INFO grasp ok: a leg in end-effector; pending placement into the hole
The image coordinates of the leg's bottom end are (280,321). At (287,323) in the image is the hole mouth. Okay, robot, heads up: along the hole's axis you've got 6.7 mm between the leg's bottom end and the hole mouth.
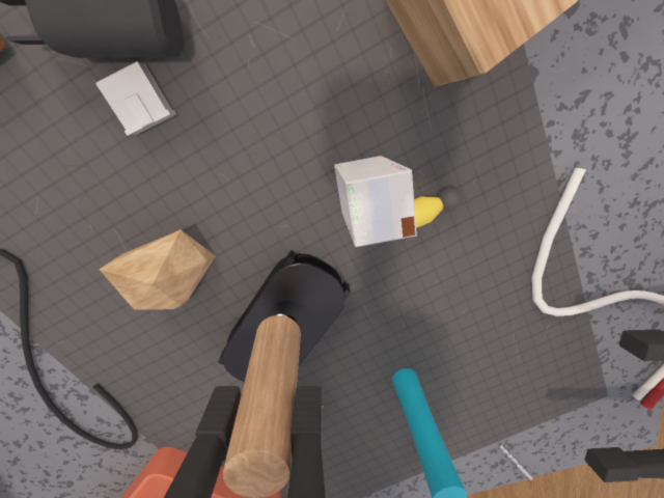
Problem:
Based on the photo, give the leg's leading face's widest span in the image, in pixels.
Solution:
18 px

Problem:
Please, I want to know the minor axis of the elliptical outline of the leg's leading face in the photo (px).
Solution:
16 px

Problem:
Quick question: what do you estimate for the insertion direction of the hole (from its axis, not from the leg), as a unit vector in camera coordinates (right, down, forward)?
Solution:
[-0.07, -0.37, 0.93]

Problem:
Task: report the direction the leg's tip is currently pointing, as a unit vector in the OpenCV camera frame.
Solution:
[-0.07, -0.31, 0.95]

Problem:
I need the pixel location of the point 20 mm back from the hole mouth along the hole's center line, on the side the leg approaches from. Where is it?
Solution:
(284,347)

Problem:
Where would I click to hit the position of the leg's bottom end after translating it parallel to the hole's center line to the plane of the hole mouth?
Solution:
(281,314)

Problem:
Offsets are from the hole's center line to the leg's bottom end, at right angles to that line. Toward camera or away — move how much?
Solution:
5.6 mm away from the camera.

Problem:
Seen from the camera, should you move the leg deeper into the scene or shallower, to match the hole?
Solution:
Deeper

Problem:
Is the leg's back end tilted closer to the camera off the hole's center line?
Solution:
yes

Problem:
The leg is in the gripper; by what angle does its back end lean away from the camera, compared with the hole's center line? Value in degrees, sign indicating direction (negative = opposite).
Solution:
-3.5
